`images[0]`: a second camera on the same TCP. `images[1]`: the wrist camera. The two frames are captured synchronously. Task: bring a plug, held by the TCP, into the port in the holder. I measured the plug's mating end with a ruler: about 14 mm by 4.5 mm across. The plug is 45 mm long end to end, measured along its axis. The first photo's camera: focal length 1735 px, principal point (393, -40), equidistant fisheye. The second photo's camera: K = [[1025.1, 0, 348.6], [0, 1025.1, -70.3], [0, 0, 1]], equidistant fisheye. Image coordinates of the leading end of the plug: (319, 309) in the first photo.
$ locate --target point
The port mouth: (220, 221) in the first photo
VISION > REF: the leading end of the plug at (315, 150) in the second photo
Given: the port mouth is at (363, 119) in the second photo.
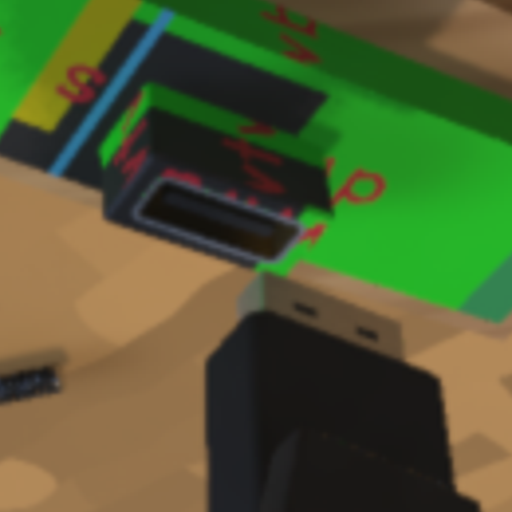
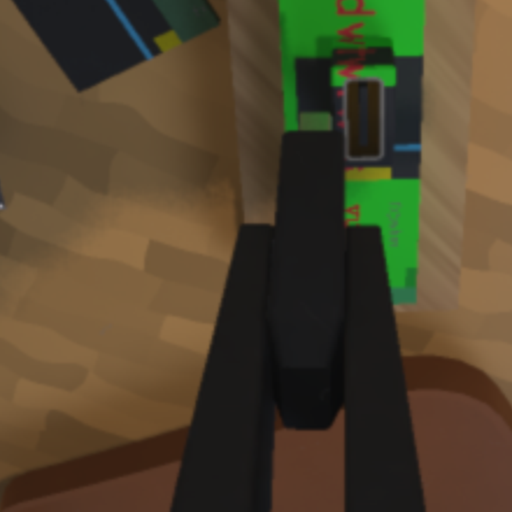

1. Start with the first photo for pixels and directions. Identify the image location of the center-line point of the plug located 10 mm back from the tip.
(326, 401)

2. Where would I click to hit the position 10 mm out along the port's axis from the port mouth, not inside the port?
(228, 305)

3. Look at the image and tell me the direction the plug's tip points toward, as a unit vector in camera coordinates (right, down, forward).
[-0.09, -0.59, 0.80]

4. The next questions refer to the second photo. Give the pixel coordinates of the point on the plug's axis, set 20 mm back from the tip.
(312, 247)

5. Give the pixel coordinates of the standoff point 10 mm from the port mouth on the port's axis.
(365, 156)

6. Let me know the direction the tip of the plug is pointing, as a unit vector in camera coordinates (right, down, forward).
[0.00, -0.45, 0.89]

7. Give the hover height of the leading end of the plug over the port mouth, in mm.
14.5

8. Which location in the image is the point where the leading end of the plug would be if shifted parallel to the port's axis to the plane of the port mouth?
(317, 97)

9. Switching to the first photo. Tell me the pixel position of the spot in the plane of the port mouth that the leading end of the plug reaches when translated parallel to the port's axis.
(301, 187)

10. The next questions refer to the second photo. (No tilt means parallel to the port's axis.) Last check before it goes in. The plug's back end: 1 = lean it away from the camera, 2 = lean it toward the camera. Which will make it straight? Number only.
2

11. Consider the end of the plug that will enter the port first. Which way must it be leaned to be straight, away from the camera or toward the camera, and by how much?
Away from the camera, 4°

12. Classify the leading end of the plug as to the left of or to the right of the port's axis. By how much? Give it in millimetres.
7.3 mm left

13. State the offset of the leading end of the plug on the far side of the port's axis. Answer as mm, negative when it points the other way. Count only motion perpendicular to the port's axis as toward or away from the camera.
-4.3
